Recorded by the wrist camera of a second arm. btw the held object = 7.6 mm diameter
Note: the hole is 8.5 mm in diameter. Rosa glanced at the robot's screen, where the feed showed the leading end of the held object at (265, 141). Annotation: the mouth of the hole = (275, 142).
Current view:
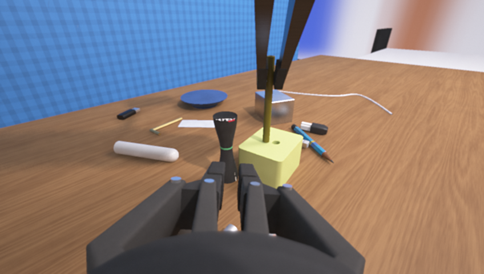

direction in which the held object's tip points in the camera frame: [0.00, 0.88, 0.48]
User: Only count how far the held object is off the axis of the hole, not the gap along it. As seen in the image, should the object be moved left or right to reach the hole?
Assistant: Right
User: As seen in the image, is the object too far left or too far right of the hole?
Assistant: Too far left
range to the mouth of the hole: 23.8 cm
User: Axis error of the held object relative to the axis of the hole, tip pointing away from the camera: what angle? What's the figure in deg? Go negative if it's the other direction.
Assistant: 0.0
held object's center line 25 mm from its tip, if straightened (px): (267, 119)
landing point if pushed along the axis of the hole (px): (265, 142)
